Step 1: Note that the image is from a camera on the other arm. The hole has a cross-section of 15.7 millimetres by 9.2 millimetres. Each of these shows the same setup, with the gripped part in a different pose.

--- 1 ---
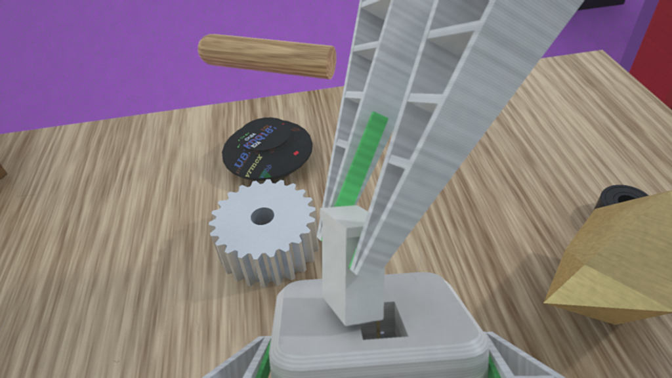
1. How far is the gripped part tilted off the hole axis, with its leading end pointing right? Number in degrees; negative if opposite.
-3.0
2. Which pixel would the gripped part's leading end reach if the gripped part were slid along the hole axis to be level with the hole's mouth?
(351, 315)
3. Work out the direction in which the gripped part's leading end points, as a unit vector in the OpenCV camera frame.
[-0.01, 0.98, 0.20]

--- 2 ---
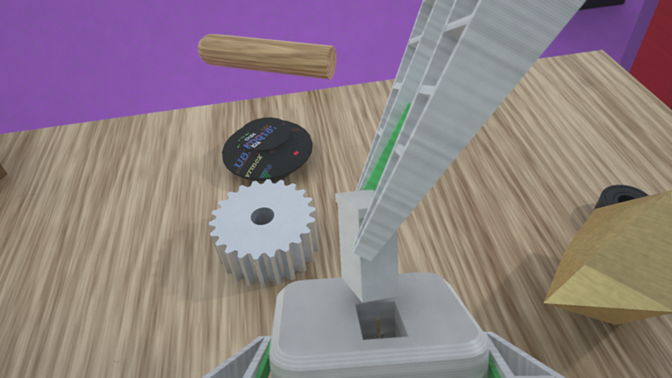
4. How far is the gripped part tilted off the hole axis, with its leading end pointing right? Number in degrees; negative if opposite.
0.4
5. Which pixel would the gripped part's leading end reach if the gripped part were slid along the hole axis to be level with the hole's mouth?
(369, 302)
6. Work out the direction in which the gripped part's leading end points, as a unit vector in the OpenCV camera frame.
[0.05, 0.98, 0.21]

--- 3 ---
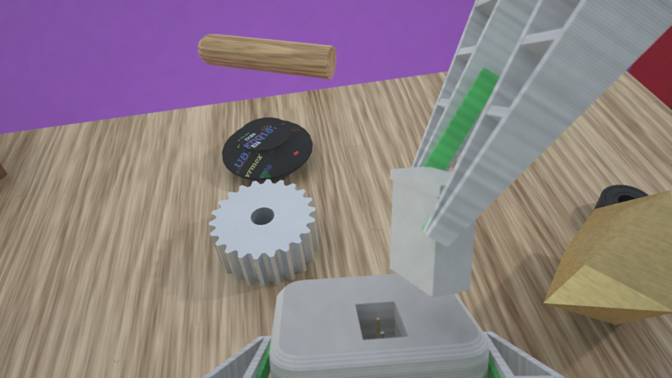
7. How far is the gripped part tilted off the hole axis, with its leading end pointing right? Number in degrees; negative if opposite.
-3.1
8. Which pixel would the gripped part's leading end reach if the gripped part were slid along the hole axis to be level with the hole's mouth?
(428, 332)
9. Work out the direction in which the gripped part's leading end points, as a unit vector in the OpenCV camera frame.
[-0.01, 0.98, 0.22]

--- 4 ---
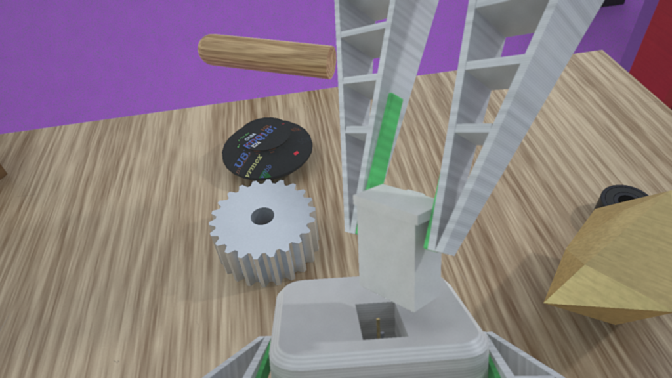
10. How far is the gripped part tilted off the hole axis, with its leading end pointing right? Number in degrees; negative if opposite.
-0.7
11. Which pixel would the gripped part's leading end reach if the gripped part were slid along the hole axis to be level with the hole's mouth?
(399, 319)
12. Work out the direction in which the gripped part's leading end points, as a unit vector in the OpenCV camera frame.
[0.05, 0.94, 0.33]

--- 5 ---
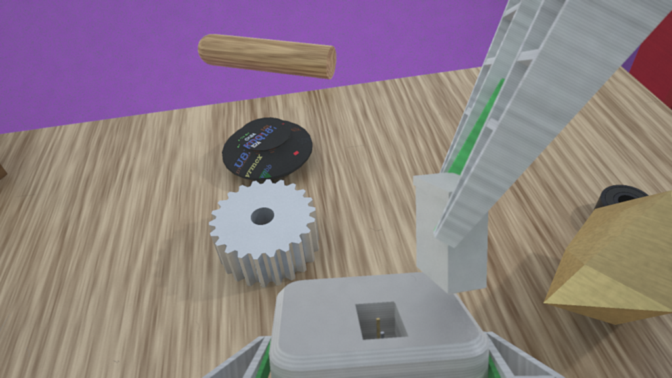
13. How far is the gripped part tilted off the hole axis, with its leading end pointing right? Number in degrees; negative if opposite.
0.0
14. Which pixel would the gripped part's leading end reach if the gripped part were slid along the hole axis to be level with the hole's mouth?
(449, 314)
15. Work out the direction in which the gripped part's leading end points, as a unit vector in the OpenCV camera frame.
[0.05, 0.97, 0.22]

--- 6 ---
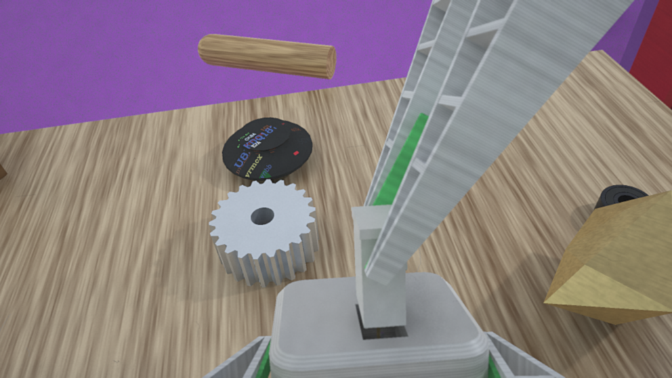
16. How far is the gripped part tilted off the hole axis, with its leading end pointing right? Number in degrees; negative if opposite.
0.0
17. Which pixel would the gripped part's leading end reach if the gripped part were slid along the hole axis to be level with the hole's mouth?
(379, 319)
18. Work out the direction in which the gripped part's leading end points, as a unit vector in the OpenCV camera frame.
[0.05, 0.97, 0.22]

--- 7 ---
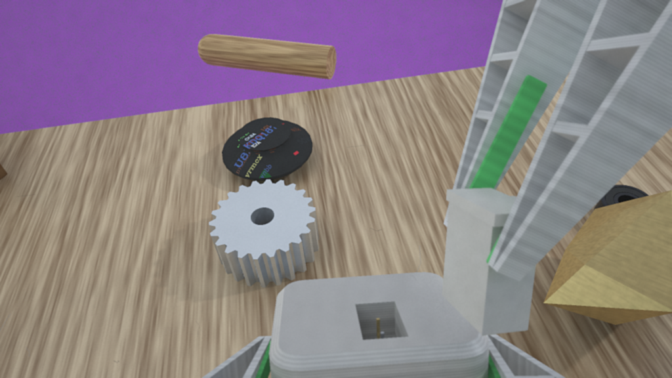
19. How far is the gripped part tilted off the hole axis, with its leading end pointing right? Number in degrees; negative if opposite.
-3.8
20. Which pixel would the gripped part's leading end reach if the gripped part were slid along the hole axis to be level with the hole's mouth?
(480, 356)
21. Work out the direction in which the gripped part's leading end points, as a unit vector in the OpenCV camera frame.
[-0.02, 0.97, 0.23]

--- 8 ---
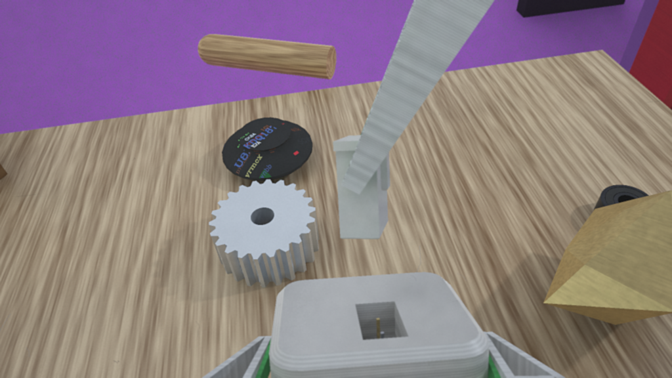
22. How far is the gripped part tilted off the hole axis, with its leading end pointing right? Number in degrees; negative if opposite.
0.6
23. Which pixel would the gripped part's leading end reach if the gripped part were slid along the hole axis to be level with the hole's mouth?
(368, 299)
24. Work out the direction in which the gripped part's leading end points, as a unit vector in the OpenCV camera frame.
[0.05, 0.98, 0.17]
